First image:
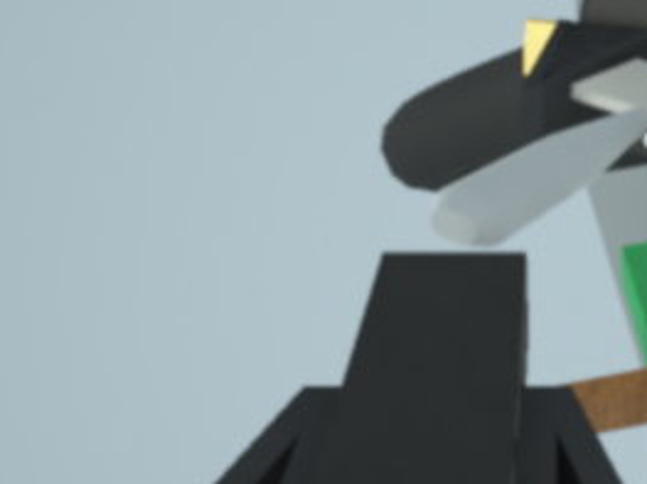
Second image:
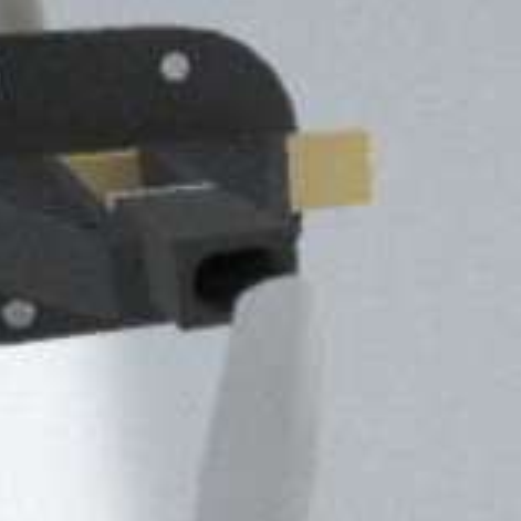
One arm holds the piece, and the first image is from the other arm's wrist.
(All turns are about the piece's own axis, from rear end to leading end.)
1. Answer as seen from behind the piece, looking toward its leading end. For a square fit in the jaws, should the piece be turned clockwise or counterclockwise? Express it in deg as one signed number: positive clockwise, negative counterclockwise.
11

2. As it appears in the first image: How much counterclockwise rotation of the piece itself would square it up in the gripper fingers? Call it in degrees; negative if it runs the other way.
11

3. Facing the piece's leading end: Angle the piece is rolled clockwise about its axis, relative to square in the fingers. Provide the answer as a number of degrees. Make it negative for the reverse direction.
11

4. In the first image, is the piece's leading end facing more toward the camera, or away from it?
Toward
